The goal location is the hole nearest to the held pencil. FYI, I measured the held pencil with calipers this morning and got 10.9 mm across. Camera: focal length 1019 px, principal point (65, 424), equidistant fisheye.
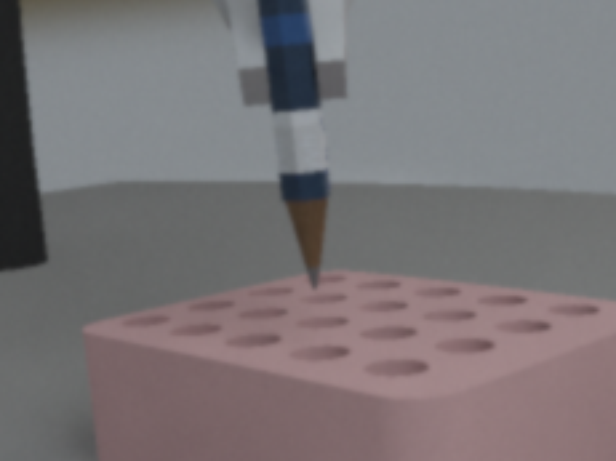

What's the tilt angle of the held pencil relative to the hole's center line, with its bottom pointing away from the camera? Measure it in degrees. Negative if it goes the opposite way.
+3
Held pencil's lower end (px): (315, 288)
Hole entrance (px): (320, 352)
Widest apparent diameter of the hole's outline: 61 px
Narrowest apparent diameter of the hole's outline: 14 px
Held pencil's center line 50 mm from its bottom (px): (289, 54)
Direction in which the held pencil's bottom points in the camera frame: [0.15, 0.93, 0.32]
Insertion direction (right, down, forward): [0.13, 0.95, 0.28]
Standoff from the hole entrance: 14.2 mm
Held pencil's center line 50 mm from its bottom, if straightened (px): (292, 54)
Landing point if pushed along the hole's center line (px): (319, 353)
